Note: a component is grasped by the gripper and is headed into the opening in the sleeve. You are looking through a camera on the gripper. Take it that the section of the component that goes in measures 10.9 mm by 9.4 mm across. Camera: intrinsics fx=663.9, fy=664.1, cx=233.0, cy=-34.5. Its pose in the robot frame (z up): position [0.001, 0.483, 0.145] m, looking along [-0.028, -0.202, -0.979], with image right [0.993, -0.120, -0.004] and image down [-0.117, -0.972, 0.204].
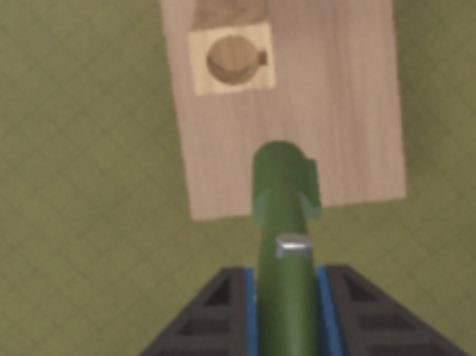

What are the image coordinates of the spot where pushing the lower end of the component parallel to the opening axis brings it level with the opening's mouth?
(272, 111)
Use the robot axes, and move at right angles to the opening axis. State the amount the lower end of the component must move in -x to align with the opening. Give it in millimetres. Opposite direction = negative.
6.7
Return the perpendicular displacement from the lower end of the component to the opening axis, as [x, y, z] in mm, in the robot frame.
[-6.7, 11.7, 0.0]
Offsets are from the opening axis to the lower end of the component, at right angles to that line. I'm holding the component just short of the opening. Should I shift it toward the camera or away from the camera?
I should shift it toward the camera.
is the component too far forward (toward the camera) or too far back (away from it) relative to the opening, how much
too far back, 11.3 mm
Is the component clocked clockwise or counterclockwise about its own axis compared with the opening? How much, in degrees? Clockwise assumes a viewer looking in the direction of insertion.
clockwise, 11 degrees
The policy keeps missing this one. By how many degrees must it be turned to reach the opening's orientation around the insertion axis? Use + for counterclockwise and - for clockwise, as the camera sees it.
11°
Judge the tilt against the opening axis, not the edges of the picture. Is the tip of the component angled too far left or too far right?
Too far right
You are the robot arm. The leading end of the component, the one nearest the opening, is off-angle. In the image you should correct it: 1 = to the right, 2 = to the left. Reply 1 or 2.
2
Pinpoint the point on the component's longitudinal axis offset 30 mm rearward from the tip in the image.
(285, 311)
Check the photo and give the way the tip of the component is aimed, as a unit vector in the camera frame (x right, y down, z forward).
[0.04, -0.38, 0.92]
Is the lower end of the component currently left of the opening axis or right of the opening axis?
right
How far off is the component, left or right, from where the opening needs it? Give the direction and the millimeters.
7.3 mm right
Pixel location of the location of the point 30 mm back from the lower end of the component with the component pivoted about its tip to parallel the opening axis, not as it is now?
(294, 277)
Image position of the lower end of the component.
(279, 161)
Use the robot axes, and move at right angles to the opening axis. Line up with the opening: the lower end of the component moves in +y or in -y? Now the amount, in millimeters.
+y, 11.7 mm
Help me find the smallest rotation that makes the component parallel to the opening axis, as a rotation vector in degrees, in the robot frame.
[-10, 3, 0]
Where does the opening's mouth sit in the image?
(233, 60)
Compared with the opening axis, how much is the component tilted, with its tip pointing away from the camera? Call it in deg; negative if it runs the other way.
-10
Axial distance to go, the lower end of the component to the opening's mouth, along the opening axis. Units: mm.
20.5 mm
